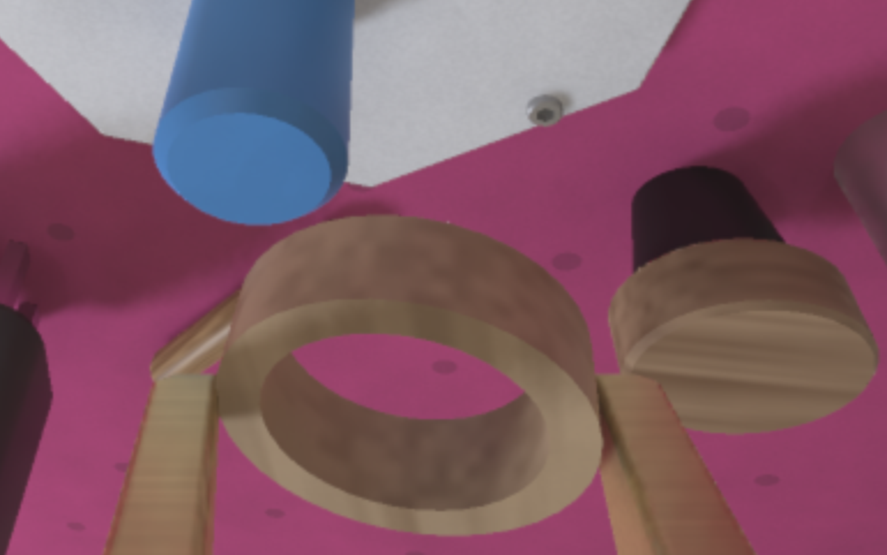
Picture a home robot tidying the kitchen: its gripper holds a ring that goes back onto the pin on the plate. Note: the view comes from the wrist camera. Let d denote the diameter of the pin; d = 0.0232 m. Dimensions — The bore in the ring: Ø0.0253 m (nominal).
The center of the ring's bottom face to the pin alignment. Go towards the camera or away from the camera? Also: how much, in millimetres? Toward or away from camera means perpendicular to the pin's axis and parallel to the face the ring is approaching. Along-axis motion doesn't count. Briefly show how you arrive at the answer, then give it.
Leading end at (408, 338), pin at (248, 172)
Gap along the axis ≈ 19.9 mm
Pushed straight on, it lands at (404, 178)
Its miss has a component of 5.6 px towards the camera
Scale that way ≈ 5.81 px/mm
Offset = 5.6 / 5.81 = 1.0 mm
So: 1.0 mm away
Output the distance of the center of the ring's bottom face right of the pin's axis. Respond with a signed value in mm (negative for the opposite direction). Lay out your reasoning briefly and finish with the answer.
Leading end at (408, 338), pin at (248, 172)
Gap along the axis ≈ 19.9 mm
Pushed straight on, it lands at (404, 178)
Its miss has a component of 156.0 px right
Scale that way ≈ 8.7 px/mm
Offset = 156.0 / 8.7 = 17.9 mm
So: 17.9
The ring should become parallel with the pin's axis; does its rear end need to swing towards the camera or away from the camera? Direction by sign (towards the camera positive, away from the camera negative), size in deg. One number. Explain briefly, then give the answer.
If it were straight, the ring would be seen about 58° from end-on
It's seen about 53° from end-on
Its rear end leans 58 - 53 = 5° towards the camera, so its leading end points away from the camera
So: -5
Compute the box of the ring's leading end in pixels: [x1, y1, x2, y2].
[240, 213, 590, 443]
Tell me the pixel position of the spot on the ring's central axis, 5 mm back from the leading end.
(404, 385)
